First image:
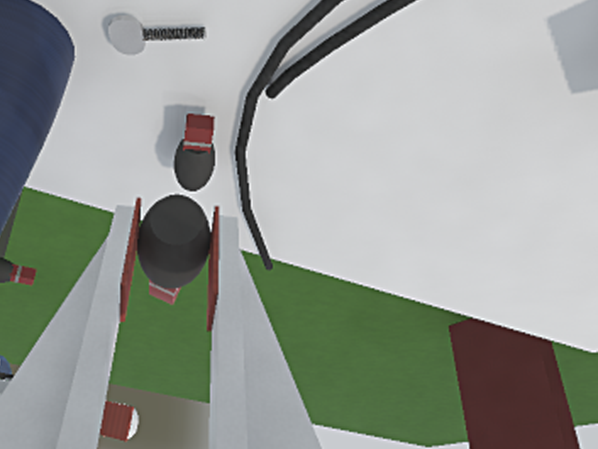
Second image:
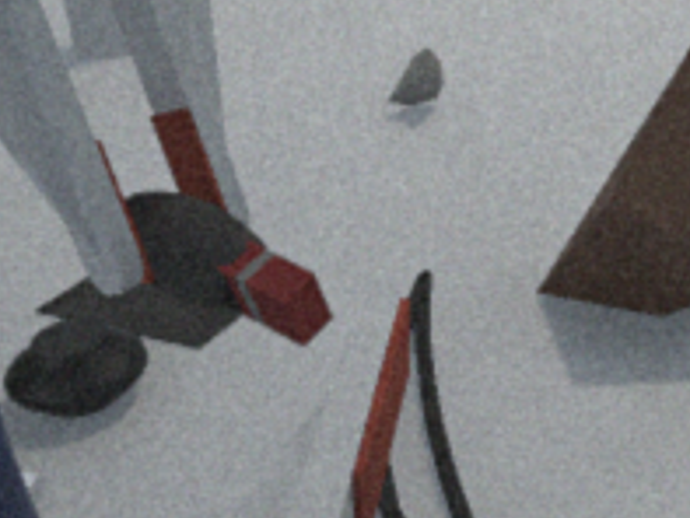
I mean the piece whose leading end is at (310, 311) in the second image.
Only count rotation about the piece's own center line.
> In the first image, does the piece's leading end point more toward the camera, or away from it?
Away
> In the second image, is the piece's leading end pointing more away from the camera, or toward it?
Toward
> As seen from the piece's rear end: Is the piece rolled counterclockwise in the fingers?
No
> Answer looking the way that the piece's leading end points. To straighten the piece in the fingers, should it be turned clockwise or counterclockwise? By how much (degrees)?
Counterclockwise, 19 deg
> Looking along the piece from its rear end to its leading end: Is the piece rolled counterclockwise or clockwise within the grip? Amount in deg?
Clockwise, 19 deg
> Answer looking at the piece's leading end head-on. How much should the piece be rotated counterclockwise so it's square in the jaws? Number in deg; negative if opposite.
-19
